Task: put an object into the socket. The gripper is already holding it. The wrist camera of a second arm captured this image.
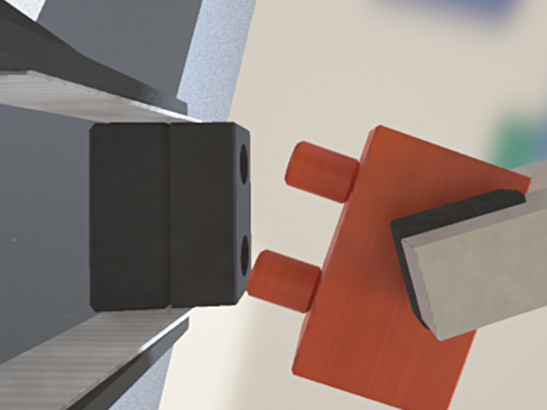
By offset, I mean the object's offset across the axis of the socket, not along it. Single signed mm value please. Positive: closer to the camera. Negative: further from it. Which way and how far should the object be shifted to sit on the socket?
-16
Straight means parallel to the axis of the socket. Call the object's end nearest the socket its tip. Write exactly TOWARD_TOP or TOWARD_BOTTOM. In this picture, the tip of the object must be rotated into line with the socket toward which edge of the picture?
TOWARD_BOTTOM
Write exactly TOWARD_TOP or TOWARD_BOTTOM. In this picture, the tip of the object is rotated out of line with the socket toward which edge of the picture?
TOWARD_TOP
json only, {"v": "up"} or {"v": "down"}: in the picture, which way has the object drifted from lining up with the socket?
{"v": "down"}
